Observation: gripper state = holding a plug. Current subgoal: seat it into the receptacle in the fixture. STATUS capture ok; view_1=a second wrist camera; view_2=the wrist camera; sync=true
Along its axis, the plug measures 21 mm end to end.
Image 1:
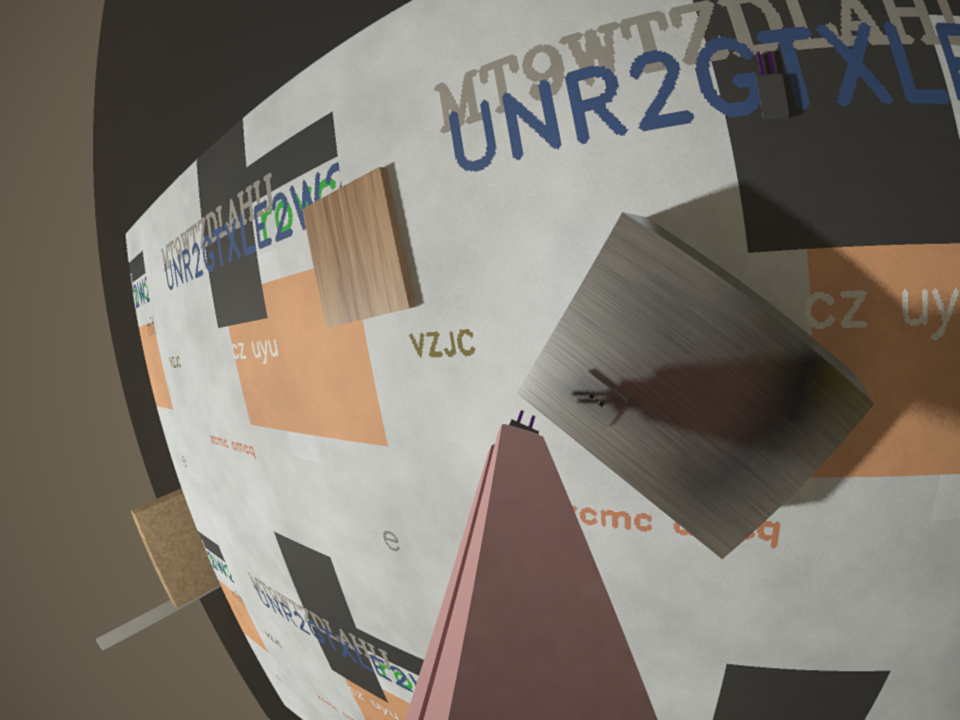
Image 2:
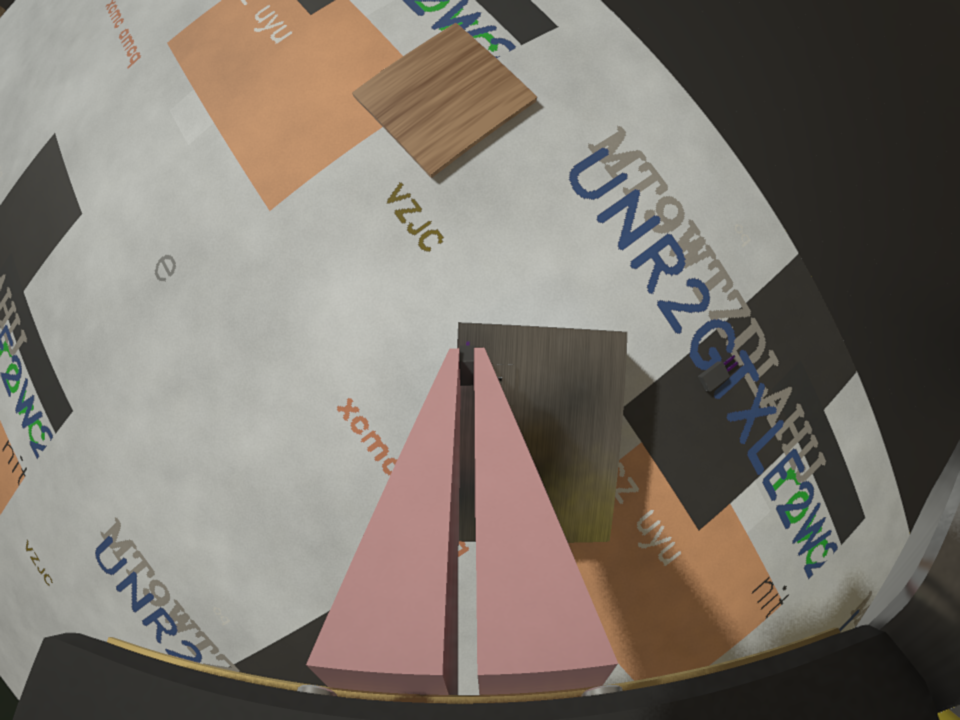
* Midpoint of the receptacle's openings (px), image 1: (596, 400)
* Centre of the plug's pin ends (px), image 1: (527, 414)
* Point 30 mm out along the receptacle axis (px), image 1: (551, 441)
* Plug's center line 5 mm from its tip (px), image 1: (524, 424)
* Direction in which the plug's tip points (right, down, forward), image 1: [0.25, -0.43, 0.87]
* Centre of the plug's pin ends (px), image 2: (468, 347)
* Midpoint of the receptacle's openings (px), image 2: (499, 384)
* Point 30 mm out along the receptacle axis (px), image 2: (507, 393)
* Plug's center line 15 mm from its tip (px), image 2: (467, 365)
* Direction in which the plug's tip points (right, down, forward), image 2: [-0.01, -0.37, 0.93]
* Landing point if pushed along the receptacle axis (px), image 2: (467, 347)
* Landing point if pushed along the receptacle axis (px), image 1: (542, 403)

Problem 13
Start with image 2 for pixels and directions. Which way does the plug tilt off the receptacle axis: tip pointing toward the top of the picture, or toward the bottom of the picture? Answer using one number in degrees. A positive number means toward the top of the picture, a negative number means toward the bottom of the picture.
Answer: 20

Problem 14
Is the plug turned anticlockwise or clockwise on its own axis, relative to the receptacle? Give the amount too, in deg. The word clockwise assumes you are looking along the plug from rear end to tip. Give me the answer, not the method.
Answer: 5° anticlockwise

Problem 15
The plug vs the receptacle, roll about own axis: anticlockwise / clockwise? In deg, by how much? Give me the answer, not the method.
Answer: 5° anticlockwise

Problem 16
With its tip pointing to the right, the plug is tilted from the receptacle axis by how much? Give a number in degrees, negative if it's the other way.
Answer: 1

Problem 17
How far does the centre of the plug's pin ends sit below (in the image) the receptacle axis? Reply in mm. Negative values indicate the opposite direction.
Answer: -13
